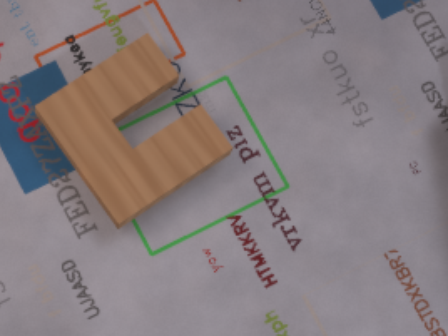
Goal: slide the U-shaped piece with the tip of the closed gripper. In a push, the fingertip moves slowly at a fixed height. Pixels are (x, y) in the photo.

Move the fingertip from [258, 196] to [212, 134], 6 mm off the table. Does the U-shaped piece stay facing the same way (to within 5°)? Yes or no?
No

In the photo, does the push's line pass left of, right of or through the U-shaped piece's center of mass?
Right of it

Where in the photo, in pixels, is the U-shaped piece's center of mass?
[128, 132]

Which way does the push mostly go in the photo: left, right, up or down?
up
